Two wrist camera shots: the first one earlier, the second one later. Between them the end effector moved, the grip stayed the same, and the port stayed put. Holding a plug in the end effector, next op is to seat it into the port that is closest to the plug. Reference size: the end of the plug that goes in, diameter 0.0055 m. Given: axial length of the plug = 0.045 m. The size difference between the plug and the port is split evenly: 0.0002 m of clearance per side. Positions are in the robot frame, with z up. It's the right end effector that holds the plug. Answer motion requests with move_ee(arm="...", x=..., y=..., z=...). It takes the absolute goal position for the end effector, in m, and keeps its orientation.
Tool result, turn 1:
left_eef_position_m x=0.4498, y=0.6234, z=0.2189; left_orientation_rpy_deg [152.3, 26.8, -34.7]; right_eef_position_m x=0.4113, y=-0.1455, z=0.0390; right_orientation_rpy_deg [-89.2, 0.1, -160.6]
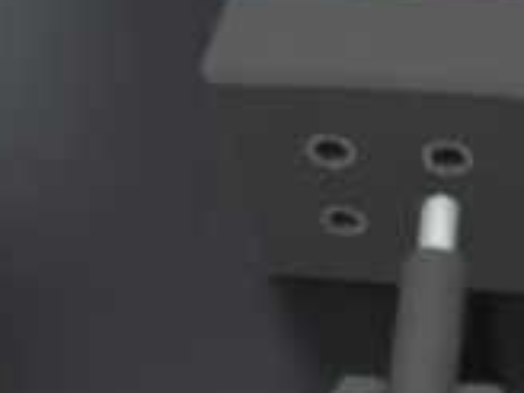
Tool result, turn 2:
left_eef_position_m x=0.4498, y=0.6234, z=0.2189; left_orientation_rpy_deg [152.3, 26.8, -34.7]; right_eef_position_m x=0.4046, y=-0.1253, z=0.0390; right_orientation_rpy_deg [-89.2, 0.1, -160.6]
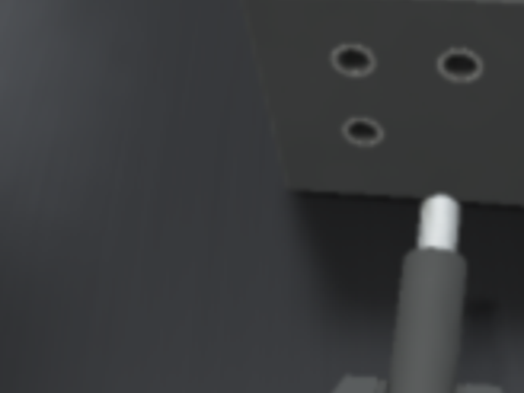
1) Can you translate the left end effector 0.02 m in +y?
move_ee(arm="left", x=0.4498, y=0.6434, z=0.2189)
